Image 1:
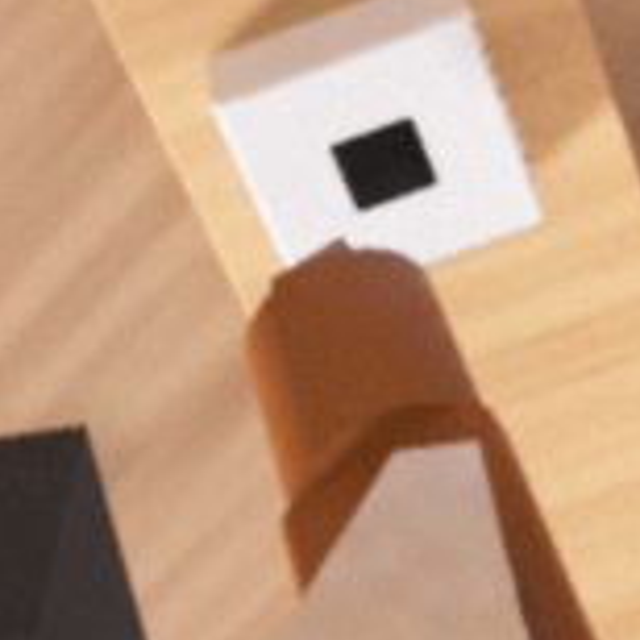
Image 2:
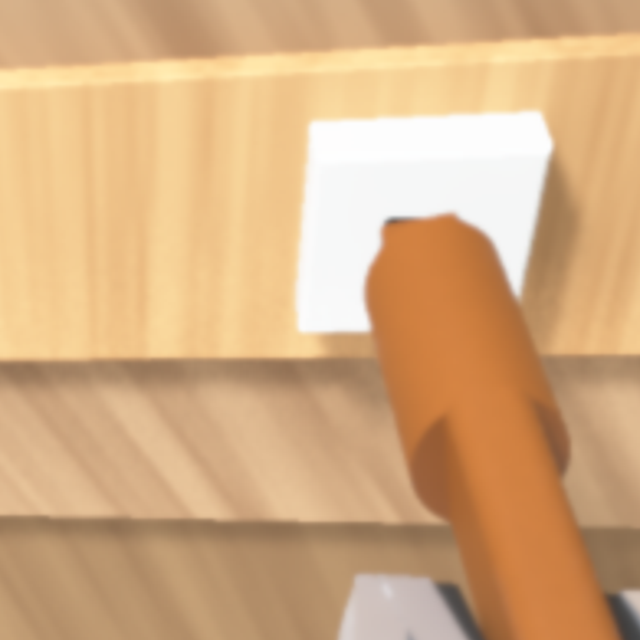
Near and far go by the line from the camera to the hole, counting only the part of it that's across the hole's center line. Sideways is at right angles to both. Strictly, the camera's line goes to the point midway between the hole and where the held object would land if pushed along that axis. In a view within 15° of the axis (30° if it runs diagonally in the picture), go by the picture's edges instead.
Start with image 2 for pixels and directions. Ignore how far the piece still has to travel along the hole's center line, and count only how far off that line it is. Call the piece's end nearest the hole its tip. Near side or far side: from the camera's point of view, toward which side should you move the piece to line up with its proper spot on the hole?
Far side

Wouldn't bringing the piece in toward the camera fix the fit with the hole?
No

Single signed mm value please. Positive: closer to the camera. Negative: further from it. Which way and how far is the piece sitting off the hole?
6.1

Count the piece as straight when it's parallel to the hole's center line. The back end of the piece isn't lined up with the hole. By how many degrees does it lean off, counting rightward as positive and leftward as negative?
+3.2°

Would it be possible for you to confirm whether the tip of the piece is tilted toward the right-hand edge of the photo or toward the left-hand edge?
It is tilted toward the left-hand edge.

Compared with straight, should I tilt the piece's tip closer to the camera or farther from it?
Farther from the camera.

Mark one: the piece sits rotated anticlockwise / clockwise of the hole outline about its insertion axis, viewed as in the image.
anticlockwise
